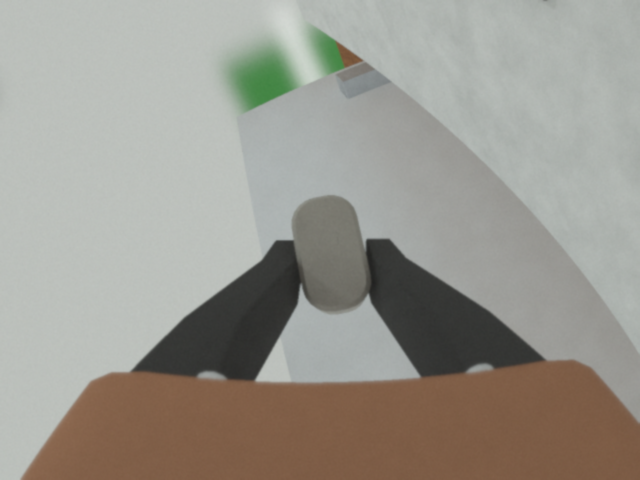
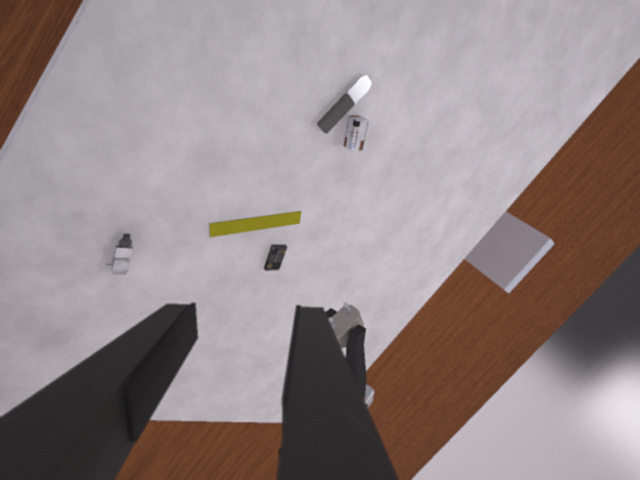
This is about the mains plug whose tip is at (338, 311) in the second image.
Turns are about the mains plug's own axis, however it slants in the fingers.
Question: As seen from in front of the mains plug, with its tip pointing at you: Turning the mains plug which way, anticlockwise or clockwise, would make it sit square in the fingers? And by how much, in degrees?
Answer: 9.9° anticlockwise
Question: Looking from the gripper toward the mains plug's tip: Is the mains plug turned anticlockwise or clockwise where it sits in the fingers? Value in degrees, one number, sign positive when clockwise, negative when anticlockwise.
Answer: -9.9
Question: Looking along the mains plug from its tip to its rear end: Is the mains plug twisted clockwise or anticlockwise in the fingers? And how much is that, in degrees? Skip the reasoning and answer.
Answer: 9.9° clockwise
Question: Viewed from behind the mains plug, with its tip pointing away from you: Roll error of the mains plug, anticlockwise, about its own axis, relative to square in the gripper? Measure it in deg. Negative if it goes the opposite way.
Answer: 9.9
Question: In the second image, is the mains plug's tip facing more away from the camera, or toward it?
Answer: Toward
